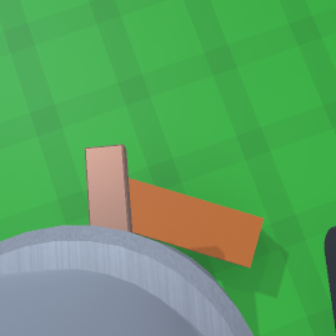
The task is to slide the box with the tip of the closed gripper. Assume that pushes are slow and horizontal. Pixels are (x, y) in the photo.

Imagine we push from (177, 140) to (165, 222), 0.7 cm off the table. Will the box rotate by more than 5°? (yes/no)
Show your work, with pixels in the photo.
In the photo, it goes mostly down.
The center of mass is at (187, 224).
The push's line passes left of the center of mass.
Pushing down, left of the center of mass, turns it counterclockwise.
Answer: yes
